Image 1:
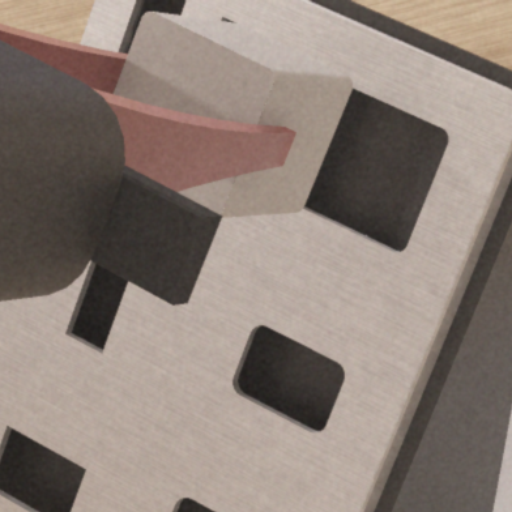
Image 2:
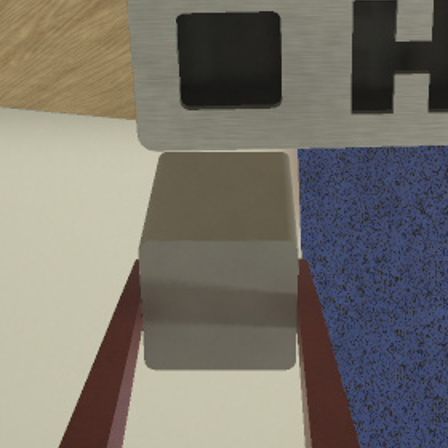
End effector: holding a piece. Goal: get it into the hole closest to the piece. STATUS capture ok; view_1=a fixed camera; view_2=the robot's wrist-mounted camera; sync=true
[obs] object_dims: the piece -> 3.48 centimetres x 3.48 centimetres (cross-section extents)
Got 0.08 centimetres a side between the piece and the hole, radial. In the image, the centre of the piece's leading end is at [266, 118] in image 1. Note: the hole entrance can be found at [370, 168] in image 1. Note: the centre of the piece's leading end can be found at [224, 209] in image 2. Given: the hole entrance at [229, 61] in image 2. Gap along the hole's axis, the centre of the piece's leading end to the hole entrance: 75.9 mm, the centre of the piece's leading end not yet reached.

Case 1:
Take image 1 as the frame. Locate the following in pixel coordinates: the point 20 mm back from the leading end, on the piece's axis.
[227, 116]

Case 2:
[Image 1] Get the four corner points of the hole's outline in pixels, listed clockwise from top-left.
[338, 81], [452, 132], [402, 256], [291, 203]

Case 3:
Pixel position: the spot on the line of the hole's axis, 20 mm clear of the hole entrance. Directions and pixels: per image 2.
[228, 83]

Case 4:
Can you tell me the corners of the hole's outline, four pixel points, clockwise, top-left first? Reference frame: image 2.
[174, 13], [280, 11], [282, 108], [180, 110]

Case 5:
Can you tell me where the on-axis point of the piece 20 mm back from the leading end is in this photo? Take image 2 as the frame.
[222, 251]

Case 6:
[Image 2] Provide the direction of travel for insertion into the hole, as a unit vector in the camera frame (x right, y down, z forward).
[0.00, -0.35, 0.93]

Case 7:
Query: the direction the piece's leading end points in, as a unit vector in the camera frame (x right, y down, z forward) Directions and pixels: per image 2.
[0.00, -0.35, 0.93]

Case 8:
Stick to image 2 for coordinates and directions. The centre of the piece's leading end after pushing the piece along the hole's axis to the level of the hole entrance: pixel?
[231, 97]

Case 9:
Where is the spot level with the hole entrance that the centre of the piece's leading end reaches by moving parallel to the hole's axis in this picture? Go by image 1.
[388, 122]

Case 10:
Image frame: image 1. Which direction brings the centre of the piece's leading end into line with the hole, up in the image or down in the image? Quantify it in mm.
down, 12.5 mm

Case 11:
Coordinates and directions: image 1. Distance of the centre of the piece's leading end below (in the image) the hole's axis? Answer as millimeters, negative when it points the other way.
-12.5

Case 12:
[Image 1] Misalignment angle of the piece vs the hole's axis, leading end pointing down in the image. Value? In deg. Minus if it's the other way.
0

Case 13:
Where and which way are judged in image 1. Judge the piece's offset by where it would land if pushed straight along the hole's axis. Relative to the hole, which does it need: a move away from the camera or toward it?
away

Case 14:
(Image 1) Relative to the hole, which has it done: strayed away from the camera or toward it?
toward

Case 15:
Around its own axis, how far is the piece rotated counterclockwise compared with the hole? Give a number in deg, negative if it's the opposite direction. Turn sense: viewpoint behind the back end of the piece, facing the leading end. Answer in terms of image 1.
-1
